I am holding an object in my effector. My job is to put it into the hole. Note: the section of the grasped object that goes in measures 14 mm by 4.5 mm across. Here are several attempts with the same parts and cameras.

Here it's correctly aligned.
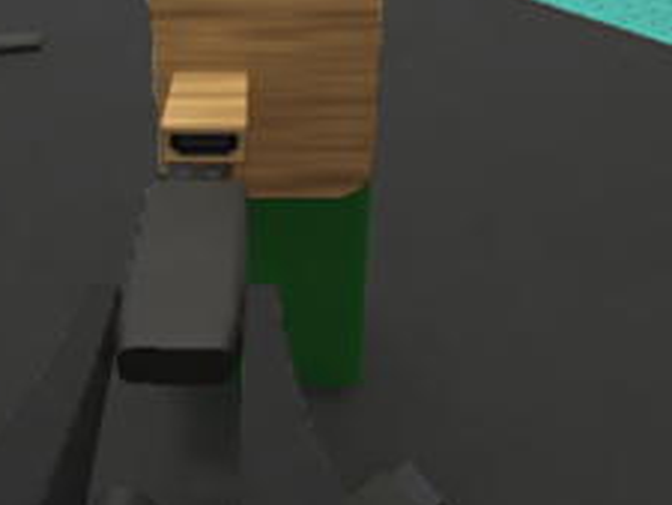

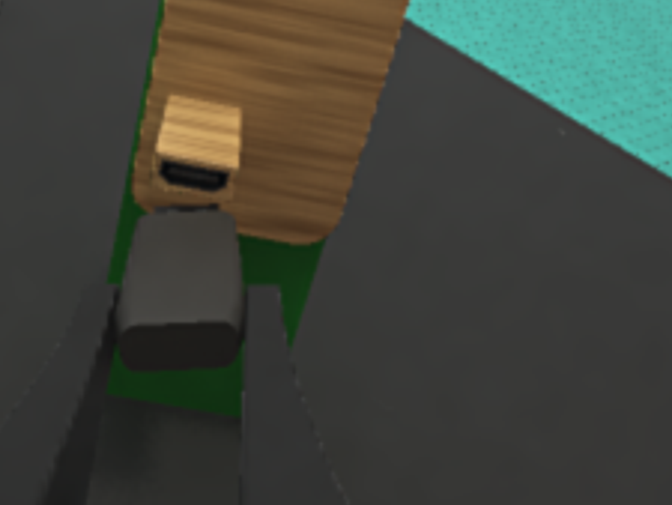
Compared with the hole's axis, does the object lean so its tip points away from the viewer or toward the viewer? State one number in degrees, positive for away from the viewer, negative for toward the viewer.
15.8

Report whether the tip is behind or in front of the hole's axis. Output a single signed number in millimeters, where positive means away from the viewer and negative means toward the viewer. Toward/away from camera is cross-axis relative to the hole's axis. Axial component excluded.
3.1

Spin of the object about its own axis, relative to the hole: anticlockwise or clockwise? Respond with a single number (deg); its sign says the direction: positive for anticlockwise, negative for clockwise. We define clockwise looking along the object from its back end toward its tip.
13.1
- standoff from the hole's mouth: 9.4 mm
